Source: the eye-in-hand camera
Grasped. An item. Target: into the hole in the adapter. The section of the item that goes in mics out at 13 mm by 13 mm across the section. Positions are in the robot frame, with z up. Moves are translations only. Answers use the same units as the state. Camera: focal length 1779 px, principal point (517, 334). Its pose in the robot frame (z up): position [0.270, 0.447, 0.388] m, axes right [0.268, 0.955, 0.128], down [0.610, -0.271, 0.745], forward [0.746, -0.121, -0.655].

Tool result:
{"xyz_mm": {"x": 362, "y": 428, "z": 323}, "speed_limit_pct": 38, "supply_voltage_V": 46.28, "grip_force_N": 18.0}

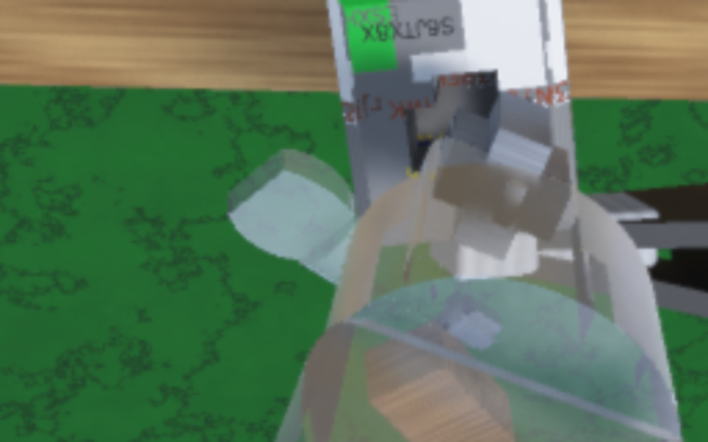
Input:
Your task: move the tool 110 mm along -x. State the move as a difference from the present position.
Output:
{"x": -110, "y": 0, "z": 0}

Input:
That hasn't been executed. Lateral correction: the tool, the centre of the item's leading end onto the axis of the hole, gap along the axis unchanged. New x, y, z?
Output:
{"x": 362, "y": 424, "z": 323}
